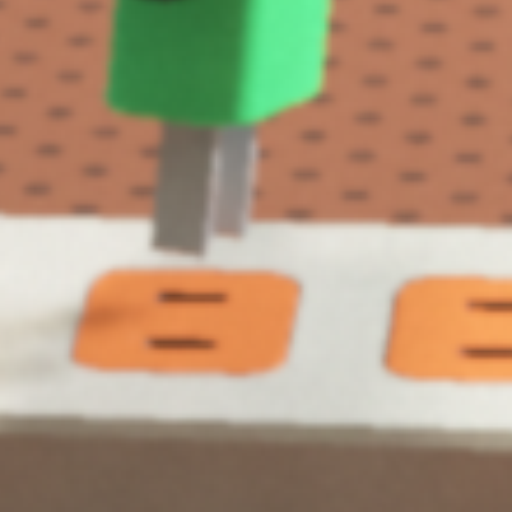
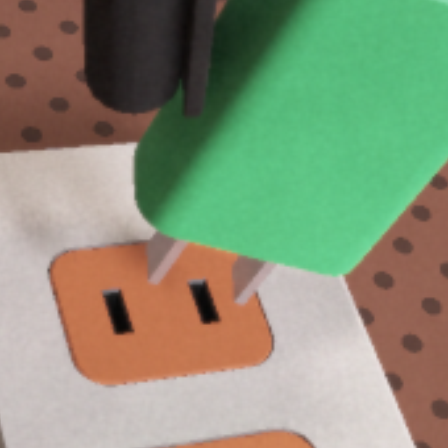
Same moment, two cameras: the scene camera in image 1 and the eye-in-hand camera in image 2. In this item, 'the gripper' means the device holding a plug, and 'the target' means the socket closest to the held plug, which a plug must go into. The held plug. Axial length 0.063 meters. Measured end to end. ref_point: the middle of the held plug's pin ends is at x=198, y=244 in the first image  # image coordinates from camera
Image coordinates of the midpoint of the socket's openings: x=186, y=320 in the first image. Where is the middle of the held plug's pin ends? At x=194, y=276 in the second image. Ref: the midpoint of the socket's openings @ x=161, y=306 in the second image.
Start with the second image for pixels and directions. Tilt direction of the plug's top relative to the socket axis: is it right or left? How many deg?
right, 12 degrees
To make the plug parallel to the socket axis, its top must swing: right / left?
left
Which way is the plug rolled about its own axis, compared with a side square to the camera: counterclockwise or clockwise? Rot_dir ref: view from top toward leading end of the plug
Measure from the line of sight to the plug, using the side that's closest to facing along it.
counterclockwise
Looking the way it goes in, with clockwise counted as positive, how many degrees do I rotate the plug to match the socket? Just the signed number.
-14
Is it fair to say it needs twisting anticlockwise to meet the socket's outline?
Yes
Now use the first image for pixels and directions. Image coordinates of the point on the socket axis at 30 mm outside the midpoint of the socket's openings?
x=188, y=61
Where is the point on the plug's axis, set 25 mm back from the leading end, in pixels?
x=220, y=17
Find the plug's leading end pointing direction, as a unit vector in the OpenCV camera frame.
[-0.04, 0.95, 0.30]
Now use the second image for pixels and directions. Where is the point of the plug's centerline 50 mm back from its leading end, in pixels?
x=379, y=26
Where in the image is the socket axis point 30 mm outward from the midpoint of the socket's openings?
x=207, y=164
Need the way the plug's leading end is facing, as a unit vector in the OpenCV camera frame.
[-0.37, 0.64, 0.68]
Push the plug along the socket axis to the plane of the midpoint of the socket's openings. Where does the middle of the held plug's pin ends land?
x=182, y=309
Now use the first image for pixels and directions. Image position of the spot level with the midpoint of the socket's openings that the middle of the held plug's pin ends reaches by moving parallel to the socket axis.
x=197, y=310
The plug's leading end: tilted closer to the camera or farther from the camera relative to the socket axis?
closer
